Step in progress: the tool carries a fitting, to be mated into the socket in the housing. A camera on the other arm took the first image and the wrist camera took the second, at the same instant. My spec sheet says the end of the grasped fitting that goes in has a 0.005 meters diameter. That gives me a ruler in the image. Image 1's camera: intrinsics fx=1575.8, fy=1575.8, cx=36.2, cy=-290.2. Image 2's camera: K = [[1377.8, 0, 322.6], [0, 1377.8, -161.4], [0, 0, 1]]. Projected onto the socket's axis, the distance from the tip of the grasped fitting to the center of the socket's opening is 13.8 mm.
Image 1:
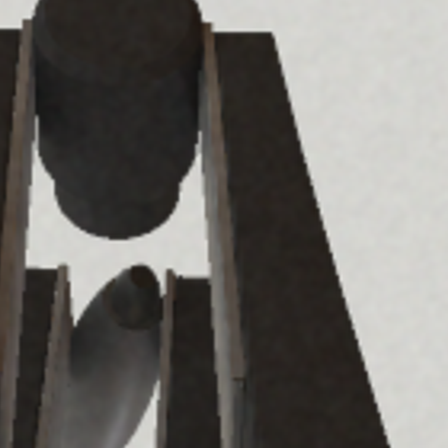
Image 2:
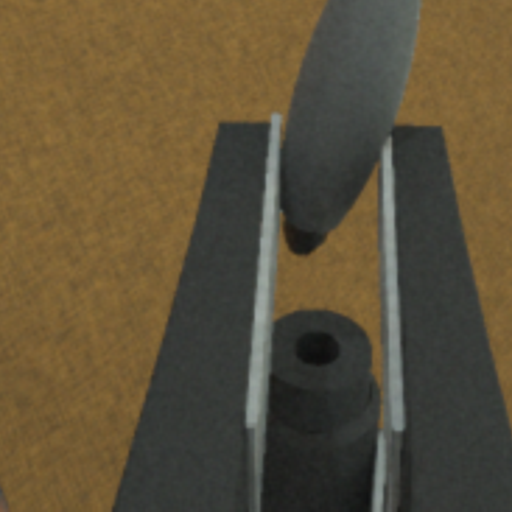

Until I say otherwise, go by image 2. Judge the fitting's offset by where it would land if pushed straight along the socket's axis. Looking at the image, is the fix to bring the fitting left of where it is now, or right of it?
The fix is to bring it right.
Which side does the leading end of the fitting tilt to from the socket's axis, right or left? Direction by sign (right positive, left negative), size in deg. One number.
-11
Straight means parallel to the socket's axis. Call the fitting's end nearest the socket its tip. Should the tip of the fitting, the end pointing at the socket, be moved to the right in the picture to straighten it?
Yes
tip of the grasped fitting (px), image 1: (142,276)
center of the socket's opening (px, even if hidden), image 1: (117,186)
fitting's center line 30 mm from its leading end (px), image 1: (88,425)
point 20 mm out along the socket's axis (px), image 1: (116,310)
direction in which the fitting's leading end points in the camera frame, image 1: [0.17, -0.79, -0.60]
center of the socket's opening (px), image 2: (316,348)
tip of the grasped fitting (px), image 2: (299,247)
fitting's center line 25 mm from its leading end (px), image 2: (361,51)
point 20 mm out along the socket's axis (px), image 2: (327,201)
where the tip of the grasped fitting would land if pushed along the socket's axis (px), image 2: (293,346)
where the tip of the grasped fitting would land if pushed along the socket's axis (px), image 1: (143,189)
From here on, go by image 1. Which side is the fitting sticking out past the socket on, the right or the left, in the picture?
right
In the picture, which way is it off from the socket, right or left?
right
